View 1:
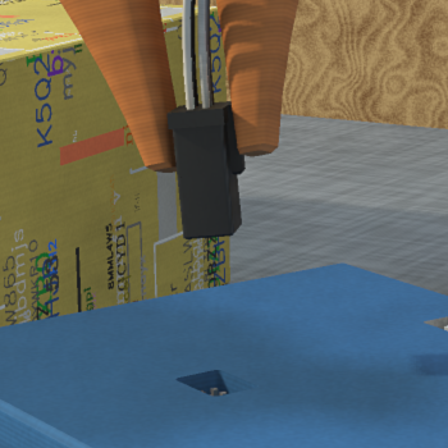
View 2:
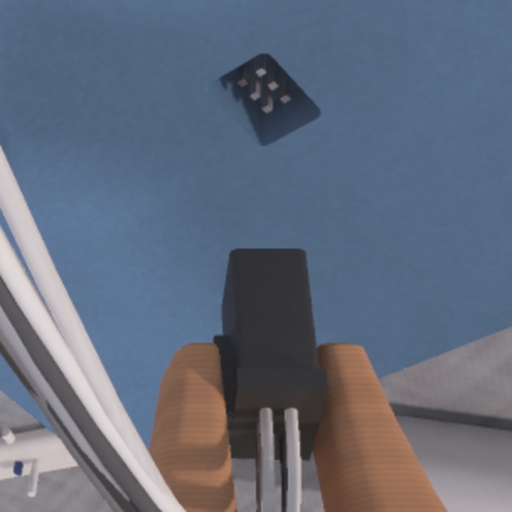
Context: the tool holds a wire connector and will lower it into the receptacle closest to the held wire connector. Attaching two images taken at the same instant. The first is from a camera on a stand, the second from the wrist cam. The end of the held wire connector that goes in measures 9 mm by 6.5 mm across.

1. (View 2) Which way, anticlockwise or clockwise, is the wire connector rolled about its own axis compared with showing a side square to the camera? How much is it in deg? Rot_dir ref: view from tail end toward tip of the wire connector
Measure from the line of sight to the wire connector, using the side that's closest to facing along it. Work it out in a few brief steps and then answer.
Across its tip, its midline runs from (224, 279) to (299, 279)
Square to the camera, that would run from (224, 283) to (300, 275)
So it's rolled about 10° clockwise
Answer: clockwise, 10°
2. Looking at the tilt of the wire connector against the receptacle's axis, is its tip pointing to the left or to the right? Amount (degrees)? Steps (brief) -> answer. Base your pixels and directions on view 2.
Tip at (262, 279)
10 mm back along its center line: (270, 367)
If it were straight, that would be at (260, 361)
The difference has a component of 9.6 px to the right
At about 12.19 px/mm, that's 9.6 / 12.19 = 0.8 mm
Its tail end leans asin(0.8 / 10) = 5° that way, so its tip points to the left
Answer: left, 5°
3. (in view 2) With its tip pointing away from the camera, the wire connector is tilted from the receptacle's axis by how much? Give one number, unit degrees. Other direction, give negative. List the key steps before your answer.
Tip at (262, 279)
10 mm back along its center line: (270, 367)
If it were straight, that would be at (260, 361)
The difference has a component of 6.6 px further from the camera
At about 7.73 px/mm, that's 6.6 / 7.73 = 0.9 mm
Its tail end leans asin(0.9 / 10) = 5° that way, so its tip points nearer to the camera
Answer: -5
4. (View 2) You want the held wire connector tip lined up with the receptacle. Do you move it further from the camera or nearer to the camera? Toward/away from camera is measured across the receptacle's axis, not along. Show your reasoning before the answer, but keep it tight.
View 2: tip at (262, 279), receptacle at (263, 100)
View 1: tip at (213, 232), receptacle at (216, 382)
Let g be the gap along the axis, d the offset away from view 2's camera, and s the offset to the right in view 2
s ≈ 0.2 mm
In view 2 it looks 15.9 mm out along the axis: 0.62 g + 0.79 d = 15.9
In view 1 it looks 19.0 mm out along the axis: 0.95 g + 0.3 d + 0.01 s = 19.0
Solving: g = 18.1 mm, d = 5.9 mm
Answer: nearer
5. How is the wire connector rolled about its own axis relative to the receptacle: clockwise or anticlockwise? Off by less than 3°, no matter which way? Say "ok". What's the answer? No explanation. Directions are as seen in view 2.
clockwise
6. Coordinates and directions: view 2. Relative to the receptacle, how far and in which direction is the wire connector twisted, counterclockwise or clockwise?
It's twisted 41° clockwise.
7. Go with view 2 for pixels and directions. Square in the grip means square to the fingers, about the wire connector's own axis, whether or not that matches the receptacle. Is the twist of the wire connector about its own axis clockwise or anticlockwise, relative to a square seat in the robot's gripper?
anticlockwise
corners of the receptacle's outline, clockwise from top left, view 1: (172, 378), (218, 369), (260, 386), (213, 397)
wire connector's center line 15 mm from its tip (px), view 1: (201, 114)
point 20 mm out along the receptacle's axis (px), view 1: (212, 227)
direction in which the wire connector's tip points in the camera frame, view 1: [0.10, 0.99, 0.13]
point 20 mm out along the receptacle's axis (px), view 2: (260, 246)
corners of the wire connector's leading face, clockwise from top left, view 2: (229, 246), (306, 246), (293, 311), (220, 310)
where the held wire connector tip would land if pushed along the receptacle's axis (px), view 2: (264, 150)
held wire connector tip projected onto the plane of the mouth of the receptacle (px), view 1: (216, 368)
